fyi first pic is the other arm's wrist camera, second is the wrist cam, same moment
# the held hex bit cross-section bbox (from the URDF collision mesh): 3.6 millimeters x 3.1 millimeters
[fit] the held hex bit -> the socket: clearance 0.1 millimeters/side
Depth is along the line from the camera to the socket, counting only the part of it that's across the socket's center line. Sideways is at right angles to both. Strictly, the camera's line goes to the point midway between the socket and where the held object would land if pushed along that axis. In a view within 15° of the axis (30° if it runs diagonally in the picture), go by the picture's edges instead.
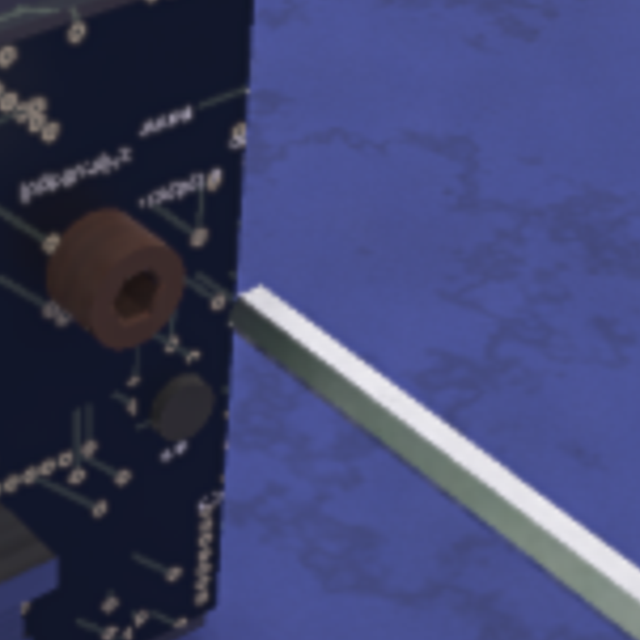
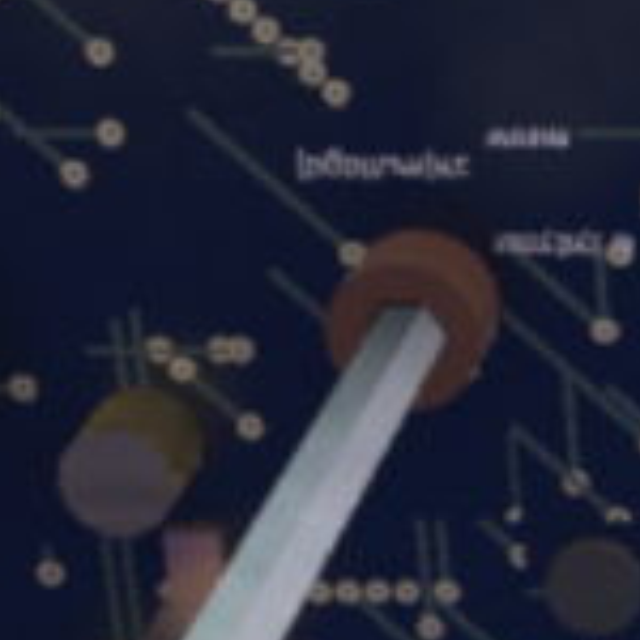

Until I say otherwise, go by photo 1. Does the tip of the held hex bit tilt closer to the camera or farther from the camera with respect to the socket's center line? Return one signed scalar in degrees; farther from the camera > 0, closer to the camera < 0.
-0.1
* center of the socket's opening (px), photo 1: (138, 297)
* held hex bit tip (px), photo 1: (247, 309)
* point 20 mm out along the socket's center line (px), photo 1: (328, 449)
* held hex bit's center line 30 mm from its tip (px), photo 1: (577, 562)
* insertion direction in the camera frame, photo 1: [-0.59, -0.56, 0.58]
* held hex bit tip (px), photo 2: (408, 335)
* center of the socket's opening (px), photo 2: (403, 337)
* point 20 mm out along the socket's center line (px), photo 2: (318, 484)
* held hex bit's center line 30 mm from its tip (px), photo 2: (264, 586)
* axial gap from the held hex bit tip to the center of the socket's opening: 8.7 mm
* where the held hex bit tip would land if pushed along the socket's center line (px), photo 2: (442, 277)
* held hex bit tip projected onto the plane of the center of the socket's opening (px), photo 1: (166, 247)
